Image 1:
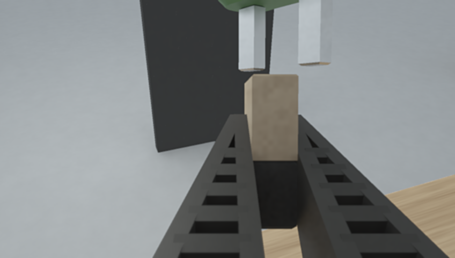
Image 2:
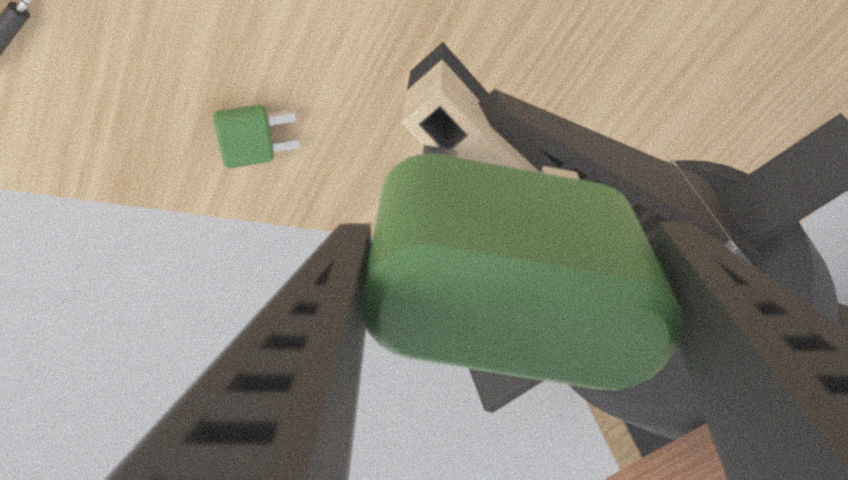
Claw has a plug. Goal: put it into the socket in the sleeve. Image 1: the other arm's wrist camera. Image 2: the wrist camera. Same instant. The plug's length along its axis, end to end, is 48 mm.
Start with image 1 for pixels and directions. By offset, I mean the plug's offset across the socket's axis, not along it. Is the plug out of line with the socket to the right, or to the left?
right
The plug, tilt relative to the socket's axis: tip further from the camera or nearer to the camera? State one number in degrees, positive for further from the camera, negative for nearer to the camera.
1
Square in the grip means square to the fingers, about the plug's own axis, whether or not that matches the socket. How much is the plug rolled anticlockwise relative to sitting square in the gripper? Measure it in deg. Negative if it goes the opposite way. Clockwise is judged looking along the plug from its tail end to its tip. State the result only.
-12
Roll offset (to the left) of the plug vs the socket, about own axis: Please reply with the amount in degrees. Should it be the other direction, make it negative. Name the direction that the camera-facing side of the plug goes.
-37
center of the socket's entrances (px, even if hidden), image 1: x=266, y=78
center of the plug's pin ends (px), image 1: x=280, y=68
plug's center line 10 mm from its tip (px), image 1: x=280, y=27
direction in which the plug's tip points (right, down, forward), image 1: [0.00, 1.00, 0.09]
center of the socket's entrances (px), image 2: x=482, y=171
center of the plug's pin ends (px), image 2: x=497, y=167
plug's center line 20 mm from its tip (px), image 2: x=506, y=220
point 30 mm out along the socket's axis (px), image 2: x=490, y=255
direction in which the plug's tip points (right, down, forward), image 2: [0.02, -0.51, 0.86]
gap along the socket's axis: 2.7 mm
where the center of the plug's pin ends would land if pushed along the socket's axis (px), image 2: x=496, y=161
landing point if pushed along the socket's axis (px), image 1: x=280, y=78
